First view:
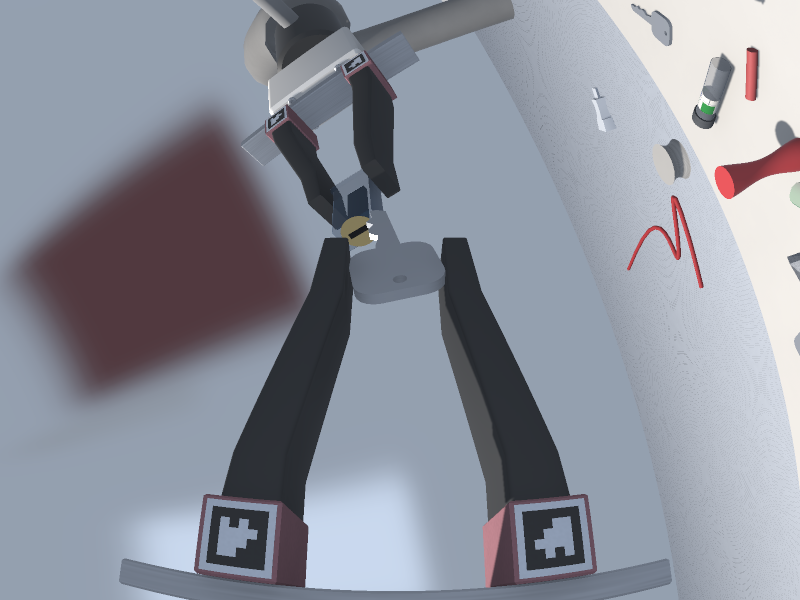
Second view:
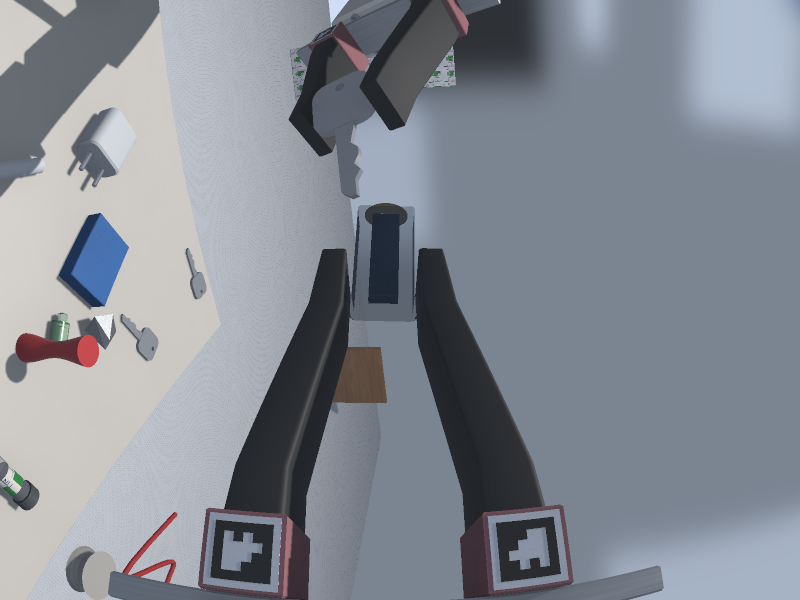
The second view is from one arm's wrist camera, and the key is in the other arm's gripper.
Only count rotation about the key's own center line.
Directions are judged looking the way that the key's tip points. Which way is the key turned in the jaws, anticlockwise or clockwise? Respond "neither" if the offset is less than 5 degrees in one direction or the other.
anticlockwise
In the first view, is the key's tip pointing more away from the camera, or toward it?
away
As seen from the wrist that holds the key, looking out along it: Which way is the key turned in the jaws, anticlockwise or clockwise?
anticlockwise
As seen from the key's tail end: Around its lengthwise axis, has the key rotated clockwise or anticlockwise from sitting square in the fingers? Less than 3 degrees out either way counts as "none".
anticlockwise
